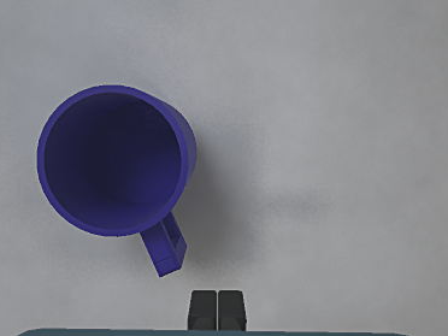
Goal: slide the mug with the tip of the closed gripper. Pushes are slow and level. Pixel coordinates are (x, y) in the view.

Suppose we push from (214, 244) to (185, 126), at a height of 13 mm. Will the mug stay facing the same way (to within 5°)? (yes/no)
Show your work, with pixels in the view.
In the view, it goes mostly up.
The center of mass is at (135, 165). Projected to the push's height, it's at (141, 162).
The push's line passes right of the center of mass.
Pushing up, right of the center of mass, turns it counterclockwise.
Answer: no
